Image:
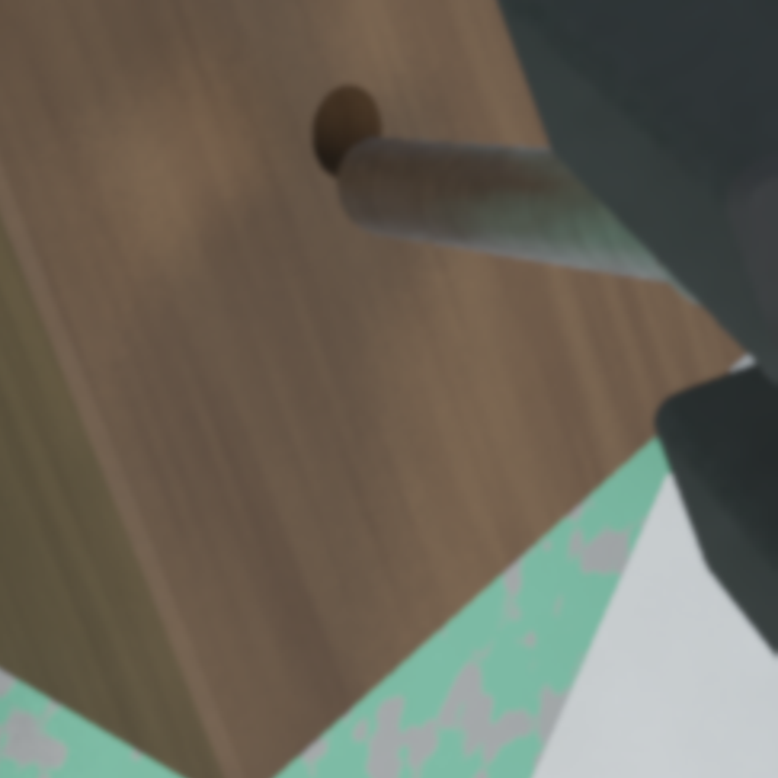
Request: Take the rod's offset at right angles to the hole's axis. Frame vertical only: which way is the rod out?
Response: Toward the bottom
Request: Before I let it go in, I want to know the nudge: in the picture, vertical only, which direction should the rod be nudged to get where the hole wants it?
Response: Up
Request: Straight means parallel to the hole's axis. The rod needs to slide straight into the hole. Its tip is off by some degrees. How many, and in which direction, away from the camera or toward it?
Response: 21.6 degrees, away from the camera.
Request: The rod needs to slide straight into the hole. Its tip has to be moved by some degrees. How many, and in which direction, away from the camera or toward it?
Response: 21.6 degrees, toward the camera.
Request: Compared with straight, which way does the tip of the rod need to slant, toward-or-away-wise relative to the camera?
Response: Toward the camera
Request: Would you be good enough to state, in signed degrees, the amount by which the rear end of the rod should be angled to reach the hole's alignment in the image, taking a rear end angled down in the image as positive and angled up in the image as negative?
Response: +2.9°
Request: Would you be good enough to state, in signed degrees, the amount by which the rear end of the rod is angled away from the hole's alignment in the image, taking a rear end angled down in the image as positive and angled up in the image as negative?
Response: -2.9°
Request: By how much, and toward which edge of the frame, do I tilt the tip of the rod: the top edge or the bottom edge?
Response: 2.9° toward the top edge
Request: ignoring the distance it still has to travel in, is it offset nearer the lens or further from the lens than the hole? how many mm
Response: nearer the lens, 3.2 mm
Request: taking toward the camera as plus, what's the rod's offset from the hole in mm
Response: +3.2 mm
